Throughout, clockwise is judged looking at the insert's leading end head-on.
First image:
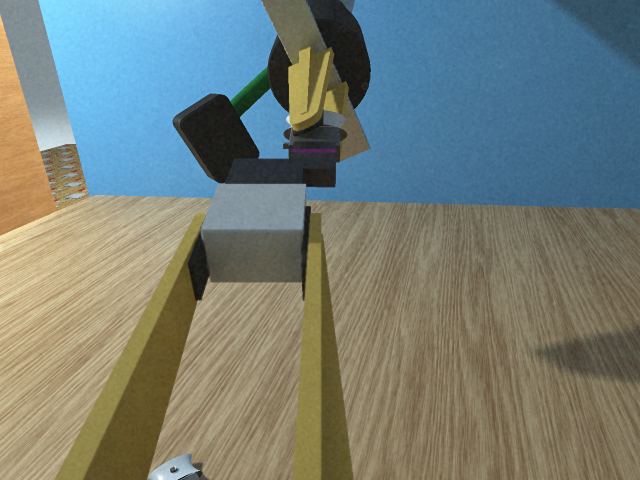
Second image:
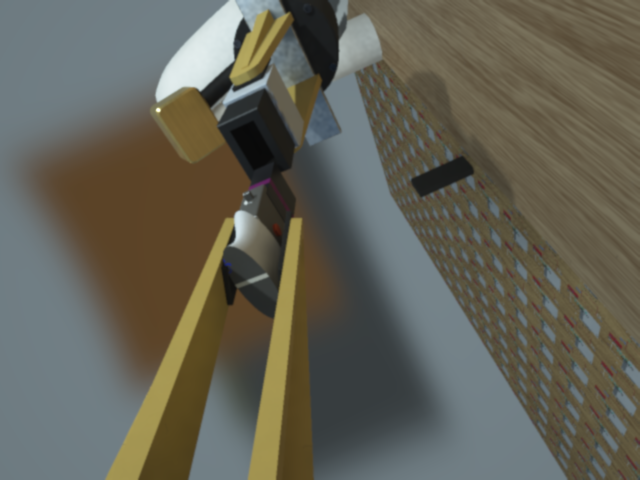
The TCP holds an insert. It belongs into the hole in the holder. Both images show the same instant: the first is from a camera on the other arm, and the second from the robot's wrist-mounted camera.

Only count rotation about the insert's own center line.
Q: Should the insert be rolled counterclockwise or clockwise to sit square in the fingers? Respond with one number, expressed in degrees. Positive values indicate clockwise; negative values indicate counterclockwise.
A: -25
